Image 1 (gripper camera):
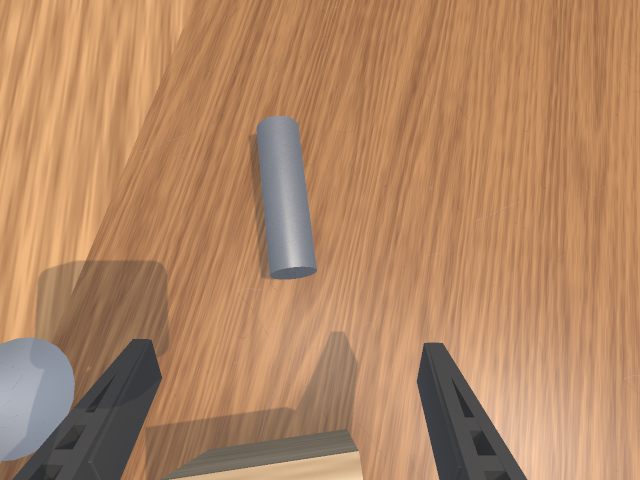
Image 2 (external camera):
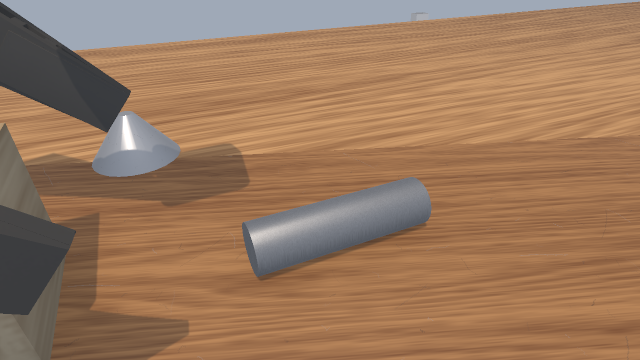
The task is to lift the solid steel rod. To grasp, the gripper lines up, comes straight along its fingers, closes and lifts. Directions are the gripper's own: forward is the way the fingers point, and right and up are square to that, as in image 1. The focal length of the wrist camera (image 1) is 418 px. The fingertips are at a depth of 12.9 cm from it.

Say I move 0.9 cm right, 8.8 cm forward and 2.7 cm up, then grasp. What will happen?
It's held firmly, and lifts cleanly.

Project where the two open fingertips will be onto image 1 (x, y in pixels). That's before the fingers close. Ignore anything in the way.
[231, 168] and [409, 170]

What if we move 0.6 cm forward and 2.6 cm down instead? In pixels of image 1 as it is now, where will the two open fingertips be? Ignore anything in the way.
[177, 397] and [406, 401]

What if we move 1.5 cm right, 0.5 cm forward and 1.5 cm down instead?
[216, 381] and [457, 384]

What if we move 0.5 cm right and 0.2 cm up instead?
[172, 355] and [438, 358]

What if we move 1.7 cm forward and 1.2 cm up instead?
[167, 293] and [414, 296]

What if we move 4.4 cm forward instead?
[195, 274] and [398, 277]

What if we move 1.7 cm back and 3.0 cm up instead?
[108, 324] and [450, 328]
